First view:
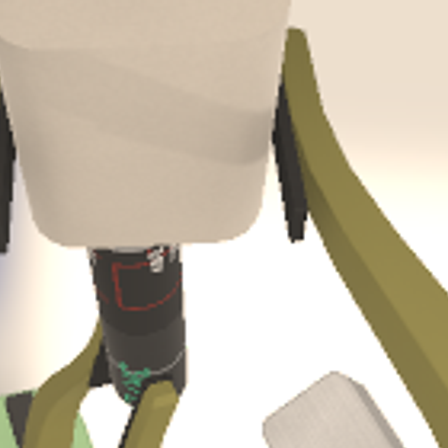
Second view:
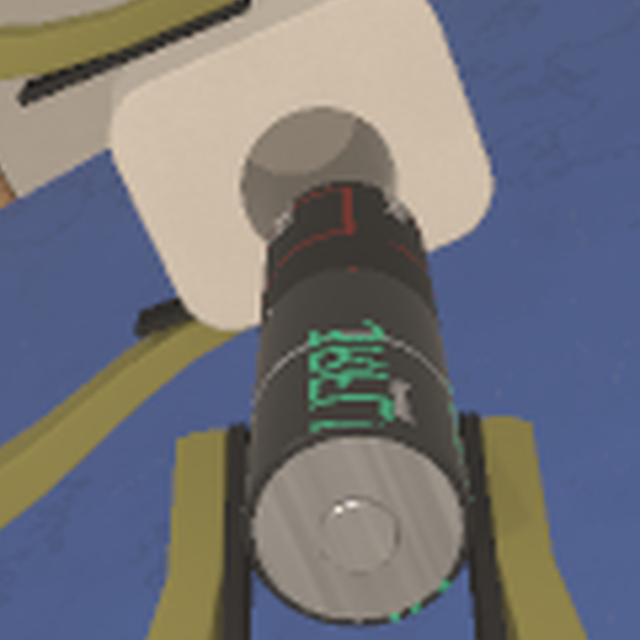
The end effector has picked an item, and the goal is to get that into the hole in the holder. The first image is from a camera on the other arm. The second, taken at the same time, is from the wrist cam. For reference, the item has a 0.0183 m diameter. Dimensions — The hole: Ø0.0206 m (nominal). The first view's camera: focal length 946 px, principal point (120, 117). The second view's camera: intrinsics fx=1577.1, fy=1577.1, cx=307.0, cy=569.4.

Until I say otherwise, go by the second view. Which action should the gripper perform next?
Tilt the item's back end 5° to the right, pivoting on its tip. Then guide it straight in.
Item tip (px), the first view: (130, 215)
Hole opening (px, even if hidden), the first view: (122, 123)
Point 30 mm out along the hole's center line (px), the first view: (129, 217)
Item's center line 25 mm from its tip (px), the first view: (138, 286)
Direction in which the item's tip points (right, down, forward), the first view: [-0.08, -0.66, -0.74]
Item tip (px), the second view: (345, 258)
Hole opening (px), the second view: (319, 186)
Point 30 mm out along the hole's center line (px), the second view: (345, 261)
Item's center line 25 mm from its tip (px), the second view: (349, 340)
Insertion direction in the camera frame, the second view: [-0.09, -0.50, 0.86]
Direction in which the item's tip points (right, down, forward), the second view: [0.01, -0.50, 0.87]
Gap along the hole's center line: 30 mm
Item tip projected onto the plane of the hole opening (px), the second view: (319, 184)
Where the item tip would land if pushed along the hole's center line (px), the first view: (123, 122)

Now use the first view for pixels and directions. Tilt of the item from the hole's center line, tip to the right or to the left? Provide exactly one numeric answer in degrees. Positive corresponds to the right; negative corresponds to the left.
-2

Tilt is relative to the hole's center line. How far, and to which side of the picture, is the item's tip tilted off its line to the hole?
2° to the left

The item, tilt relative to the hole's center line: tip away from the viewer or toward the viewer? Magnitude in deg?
5° away
